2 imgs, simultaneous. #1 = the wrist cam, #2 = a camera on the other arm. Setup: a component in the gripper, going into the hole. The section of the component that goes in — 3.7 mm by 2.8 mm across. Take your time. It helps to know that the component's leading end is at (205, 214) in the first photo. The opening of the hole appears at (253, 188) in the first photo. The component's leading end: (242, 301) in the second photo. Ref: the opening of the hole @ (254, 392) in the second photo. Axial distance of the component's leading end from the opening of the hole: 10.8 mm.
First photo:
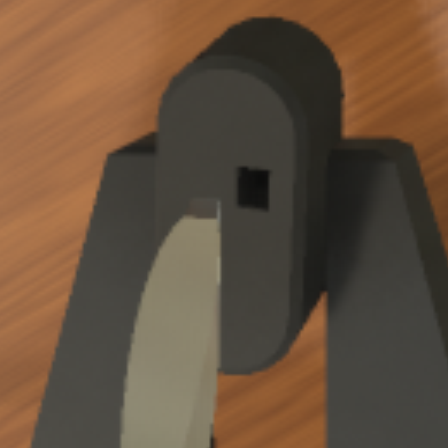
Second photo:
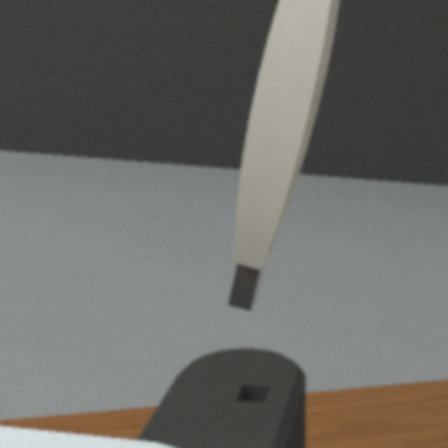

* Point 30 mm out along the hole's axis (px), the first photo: (149, 317)
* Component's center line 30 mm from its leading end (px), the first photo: (170, 398)
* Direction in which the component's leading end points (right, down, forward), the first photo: [0.03, -0.27, 0.96]
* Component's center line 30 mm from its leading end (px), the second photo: (297, 61)
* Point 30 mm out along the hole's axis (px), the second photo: (251, 145)
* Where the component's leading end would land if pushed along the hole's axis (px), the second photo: (243, 386)
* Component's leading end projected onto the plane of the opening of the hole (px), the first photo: (239, 174)
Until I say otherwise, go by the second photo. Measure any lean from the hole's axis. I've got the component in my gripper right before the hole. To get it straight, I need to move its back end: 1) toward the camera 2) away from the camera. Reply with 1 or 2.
2
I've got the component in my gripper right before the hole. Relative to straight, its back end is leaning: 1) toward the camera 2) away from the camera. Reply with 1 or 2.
1
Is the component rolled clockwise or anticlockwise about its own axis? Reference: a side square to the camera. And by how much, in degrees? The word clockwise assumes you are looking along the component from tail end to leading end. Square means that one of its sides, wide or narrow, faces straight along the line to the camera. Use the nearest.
Hard to tell from this view: somewhere between 22 deg clockwise and 6 deg anticlockwise. A closer look or another angle would help.
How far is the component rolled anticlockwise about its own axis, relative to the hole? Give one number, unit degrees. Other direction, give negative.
0
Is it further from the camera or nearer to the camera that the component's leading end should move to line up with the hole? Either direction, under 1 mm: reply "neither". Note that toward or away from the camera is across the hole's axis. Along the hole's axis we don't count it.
Nearer
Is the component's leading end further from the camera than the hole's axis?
Yes
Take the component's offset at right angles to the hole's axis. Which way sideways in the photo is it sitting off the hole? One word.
left
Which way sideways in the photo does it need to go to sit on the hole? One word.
right
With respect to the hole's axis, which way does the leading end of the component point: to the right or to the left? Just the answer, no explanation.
Left
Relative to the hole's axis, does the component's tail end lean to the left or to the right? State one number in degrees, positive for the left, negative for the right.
-12
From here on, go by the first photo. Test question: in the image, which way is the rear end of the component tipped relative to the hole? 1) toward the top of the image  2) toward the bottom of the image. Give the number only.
2
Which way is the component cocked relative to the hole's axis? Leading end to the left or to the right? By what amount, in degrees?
Left, 13 deg
